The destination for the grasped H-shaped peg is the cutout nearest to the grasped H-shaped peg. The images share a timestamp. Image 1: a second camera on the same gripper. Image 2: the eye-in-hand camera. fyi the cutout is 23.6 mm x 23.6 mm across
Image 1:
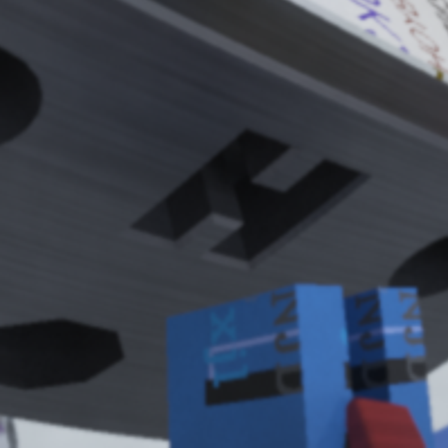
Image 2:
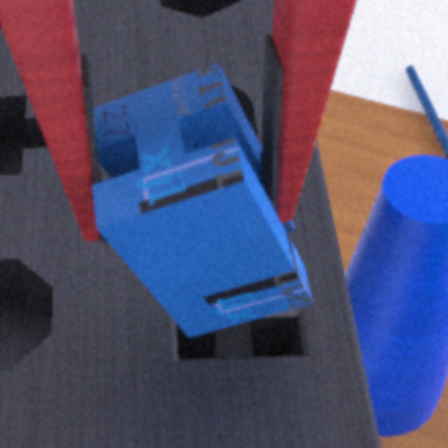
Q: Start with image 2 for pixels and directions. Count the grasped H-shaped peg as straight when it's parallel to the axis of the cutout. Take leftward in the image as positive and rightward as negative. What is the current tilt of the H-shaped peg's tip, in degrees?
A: -18°

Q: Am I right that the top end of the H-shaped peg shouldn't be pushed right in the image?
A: No

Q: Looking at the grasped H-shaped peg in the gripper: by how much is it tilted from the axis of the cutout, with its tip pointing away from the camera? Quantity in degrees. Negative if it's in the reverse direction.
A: 9

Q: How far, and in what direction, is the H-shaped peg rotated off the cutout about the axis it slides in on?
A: 4 degrees counterclockwise

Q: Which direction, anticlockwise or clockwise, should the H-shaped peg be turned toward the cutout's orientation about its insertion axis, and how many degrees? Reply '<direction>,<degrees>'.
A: clockwise,4

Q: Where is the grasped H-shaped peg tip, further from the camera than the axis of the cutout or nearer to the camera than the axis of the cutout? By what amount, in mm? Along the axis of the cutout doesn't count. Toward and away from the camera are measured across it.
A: Nearer, 3 mm

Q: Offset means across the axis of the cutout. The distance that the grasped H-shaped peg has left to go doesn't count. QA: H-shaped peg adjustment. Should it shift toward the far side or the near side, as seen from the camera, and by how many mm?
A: Far side, 3 mm
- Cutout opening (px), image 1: [248, 207]
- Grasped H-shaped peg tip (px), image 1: [292, 306]
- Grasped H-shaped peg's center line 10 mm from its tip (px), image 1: [297, 380]
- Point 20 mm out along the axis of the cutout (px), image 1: [286, 330]
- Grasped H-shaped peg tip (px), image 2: [238, 265]
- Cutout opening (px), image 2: [234, 302]
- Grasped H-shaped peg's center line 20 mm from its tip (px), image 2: [203, 211]
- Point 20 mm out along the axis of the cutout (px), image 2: [237, 240]
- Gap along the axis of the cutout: 16 mm
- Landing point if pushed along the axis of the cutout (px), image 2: [236, 313]
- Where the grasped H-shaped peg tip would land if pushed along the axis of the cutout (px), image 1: [262, 212]
